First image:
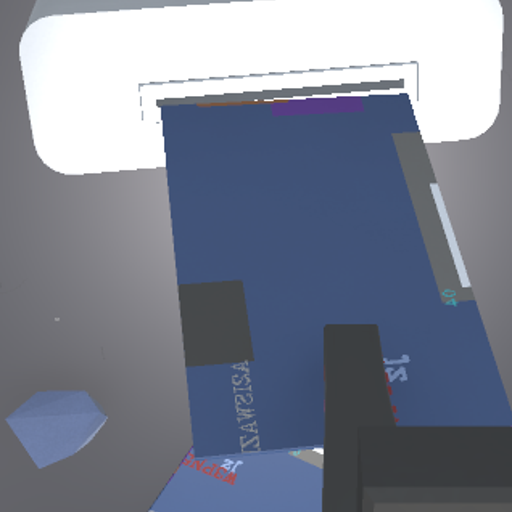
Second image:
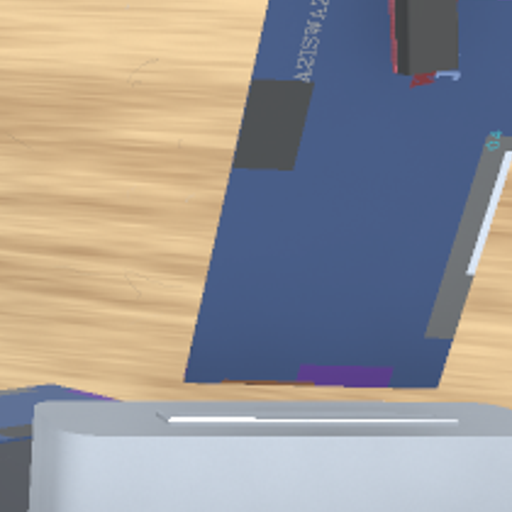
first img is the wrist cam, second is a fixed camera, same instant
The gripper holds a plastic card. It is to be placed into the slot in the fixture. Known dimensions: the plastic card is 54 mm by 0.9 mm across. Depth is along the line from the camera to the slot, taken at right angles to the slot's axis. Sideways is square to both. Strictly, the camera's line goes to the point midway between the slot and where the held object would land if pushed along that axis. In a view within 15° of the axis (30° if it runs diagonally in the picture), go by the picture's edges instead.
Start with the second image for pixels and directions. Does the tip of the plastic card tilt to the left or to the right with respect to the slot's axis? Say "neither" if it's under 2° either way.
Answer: Left

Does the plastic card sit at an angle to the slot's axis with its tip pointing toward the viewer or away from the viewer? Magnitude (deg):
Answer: Away, 23°

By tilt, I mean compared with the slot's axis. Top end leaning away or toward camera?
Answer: toward

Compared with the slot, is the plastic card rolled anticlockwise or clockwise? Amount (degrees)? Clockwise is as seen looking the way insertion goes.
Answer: Clockwise, 2°

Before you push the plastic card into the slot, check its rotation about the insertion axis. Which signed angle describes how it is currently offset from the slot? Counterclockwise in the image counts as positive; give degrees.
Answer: -2°

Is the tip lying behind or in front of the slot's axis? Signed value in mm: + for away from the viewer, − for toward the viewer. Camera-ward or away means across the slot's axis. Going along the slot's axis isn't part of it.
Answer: 0.2

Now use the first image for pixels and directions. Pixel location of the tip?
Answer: (286, 100)

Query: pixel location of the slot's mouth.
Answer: (281, 93)

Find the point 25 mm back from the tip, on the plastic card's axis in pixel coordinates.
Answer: (303, 181)

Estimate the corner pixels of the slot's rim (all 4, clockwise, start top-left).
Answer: (156, 98), (403, 78), (403, 88), (157, 108)

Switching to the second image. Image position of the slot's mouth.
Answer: (308, 414)

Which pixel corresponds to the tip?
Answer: (311, 385)

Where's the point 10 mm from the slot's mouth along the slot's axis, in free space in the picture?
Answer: (312, 366)

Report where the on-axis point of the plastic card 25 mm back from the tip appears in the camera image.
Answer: (339, 282)

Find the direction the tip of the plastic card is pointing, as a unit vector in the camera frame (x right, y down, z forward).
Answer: [-0.09, 0.77, 0.63]

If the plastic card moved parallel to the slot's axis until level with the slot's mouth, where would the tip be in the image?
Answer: (308, 414)

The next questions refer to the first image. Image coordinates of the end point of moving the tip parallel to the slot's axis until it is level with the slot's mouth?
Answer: (282, 92)
